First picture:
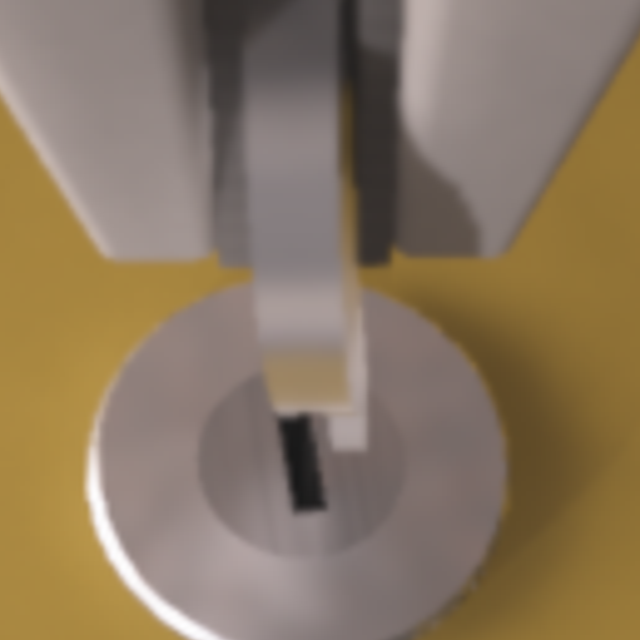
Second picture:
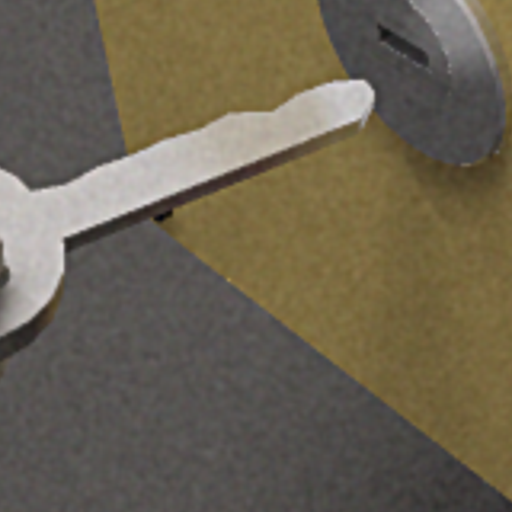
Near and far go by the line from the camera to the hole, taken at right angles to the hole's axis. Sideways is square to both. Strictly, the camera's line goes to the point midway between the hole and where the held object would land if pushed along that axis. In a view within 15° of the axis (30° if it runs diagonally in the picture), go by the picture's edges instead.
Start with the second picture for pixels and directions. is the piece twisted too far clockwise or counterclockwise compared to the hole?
clockwise

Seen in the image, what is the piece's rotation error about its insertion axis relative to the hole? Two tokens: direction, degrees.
clockwise 9

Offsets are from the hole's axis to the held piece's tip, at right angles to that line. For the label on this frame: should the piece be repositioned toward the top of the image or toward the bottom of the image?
Top

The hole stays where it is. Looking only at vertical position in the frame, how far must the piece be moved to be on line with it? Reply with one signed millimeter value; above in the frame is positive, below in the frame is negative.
+2 mm

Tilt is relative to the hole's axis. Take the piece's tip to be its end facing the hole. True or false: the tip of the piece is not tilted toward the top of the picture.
True

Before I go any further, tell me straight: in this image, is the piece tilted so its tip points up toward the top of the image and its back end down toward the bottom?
No

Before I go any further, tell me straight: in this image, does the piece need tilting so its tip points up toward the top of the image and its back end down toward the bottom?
Yes

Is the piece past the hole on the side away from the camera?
Yes

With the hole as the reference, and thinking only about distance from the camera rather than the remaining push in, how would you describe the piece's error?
Further from the camera than the target
